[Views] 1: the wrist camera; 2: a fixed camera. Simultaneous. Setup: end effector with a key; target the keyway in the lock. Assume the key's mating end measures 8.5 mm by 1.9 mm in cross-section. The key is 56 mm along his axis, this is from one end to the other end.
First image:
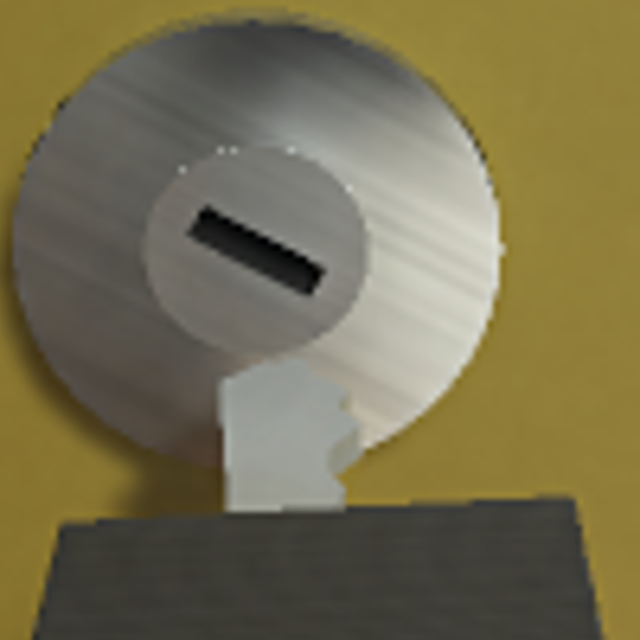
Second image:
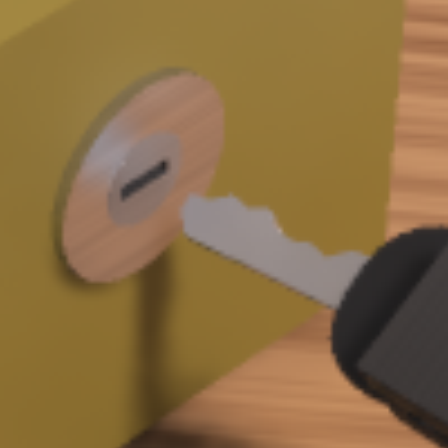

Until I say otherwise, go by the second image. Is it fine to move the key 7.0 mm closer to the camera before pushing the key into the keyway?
Not yet. Tilt the key's tail end 5° down in the image and 6° farther from the camera, pivoting on its tip. Turn it 33° clockwise, as seen from its tail end. Then make that move, and guide it straight in.
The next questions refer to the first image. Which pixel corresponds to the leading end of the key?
(285, 374)
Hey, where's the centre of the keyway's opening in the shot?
(256, 252)
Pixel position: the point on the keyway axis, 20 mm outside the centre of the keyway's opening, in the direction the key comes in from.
(247, 396)
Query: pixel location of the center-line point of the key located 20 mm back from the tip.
(303, 496)
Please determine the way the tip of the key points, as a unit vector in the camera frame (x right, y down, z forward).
[-0.06, -0.15, 0.99]
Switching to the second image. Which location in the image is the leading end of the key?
(189, 204)
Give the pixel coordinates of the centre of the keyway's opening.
(144, 179)
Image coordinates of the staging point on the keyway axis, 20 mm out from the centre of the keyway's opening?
(253, 248)
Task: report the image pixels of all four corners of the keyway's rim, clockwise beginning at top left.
(121, 187), (168, 157), (167, 171), (121, 201)
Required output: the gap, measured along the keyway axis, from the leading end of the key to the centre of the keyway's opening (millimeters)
3.8 mm
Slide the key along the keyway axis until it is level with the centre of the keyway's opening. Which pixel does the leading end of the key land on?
(169, 191)
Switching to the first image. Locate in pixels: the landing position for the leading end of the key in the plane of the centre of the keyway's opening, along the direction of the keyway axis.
(286, 348)
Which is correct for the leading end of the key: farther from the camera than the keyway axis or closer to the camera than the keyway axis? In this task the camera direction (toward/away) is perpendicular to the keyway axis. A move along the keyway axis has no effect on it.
farther
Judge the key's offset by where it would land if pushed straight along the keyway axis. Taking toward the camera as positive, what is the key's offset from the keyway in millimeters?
-6.6 mm
